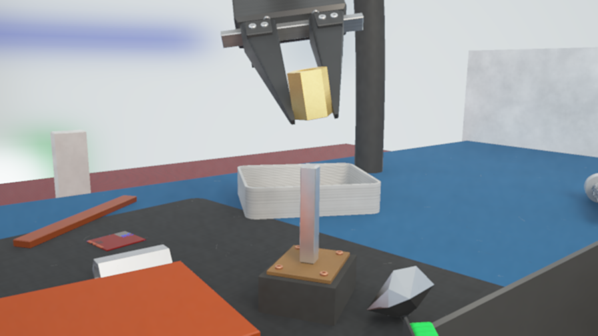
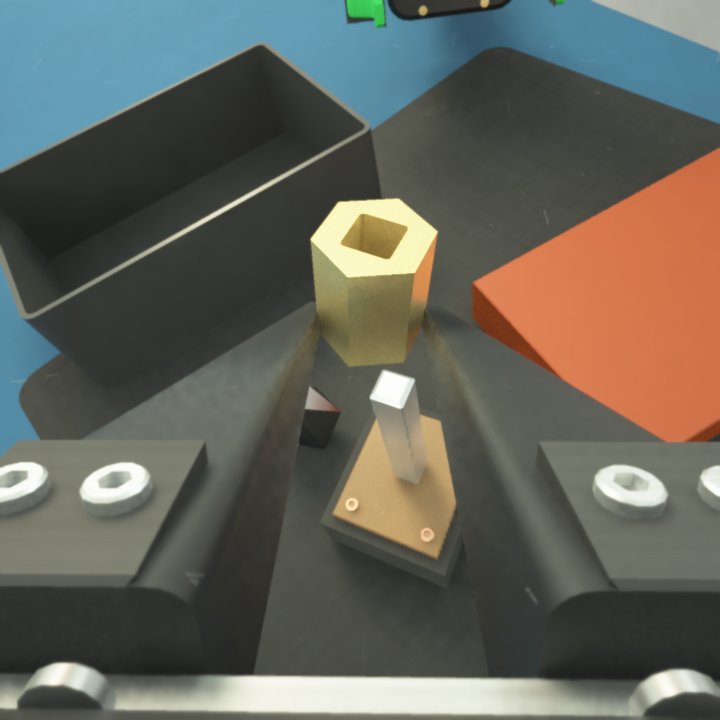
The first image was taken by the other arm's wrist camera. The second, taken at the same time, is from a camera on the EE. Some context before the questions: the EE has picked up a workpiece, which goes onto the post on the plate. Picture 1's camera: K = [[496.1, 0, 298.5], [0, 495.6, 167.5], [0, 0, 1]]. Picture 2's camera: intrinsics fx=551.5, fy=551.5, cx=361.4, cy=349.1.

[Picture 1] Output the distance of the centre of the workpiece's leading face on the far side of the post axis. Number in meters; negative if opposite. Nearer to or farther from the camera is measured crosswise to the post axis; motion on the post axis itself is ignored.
+0.0011

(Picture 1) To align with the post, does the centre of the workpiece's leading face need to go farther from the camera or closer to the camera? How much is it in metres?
0.0011 m closer

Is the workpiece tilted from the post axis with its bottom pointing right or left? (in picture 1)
Right

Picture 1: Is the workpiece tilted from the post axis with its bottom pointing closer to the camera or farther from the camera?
Farther

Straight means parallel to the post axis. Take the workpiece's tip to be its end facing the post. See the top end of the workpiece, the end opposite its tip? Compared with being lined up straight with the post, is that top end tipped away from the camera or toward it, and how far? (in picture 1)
Toward the camera, 5 degrees.
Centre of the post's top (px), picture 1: [310, 164]
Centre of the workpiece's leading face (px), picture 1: [313, 116]
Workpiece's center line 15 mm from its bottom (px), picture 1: [309, 90]
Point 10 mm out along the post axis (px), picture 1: [310, 147]
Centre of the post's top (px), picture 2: [391, 386]
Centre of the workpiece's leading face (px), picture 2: [371, 328]
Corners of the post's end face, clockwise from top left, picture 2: [383, 370], [411, 378], [400, 403], [372, 394]
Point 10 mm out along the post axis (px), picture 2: [387, 366]
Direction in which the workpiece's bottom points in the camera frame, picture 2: [-0.01, 0.60, 0.80]
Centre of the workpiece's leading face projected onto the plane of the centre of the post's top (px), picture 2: [386, 389]
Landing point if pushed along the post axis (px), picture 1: [312, 164]
